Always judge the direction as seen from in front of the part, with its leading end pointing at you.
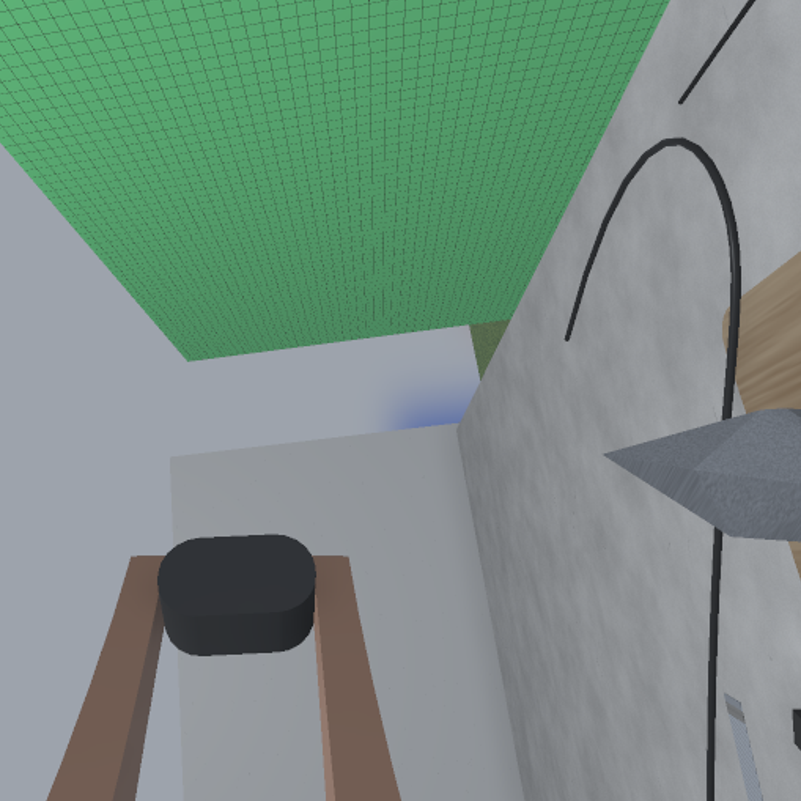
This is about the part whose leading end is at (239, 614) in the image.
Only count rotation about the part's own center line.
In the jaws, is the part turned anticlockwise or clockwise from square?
clockwise
